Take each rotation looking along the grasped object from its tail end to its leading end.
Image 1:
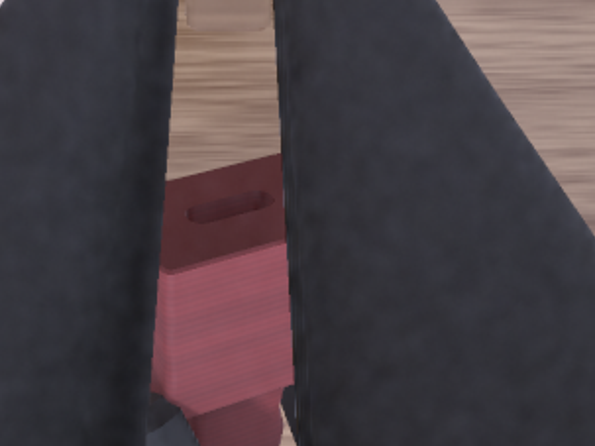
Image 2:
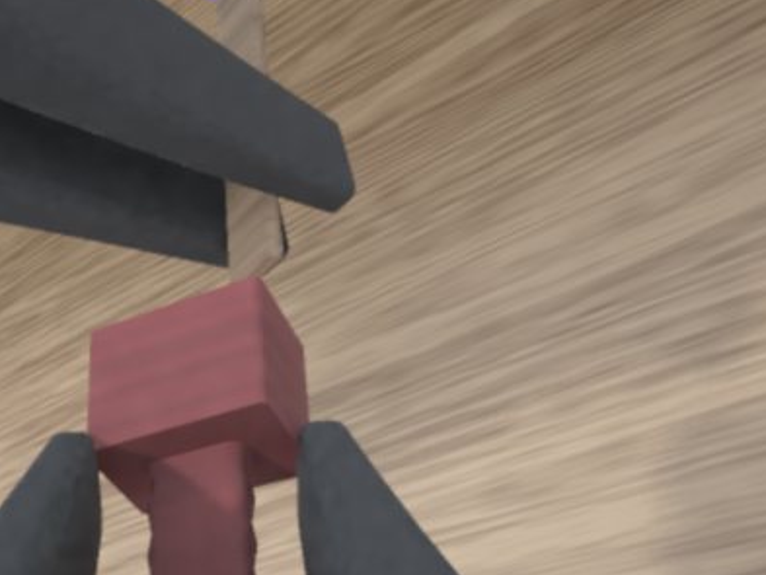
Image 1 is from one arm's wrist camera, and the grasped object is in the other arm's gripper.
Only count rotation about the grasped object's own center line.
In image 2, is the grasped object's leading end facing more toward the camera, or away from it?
Away
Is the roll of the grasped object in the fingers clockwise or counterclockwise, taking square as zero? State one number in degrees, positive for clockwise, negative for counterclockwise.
-23
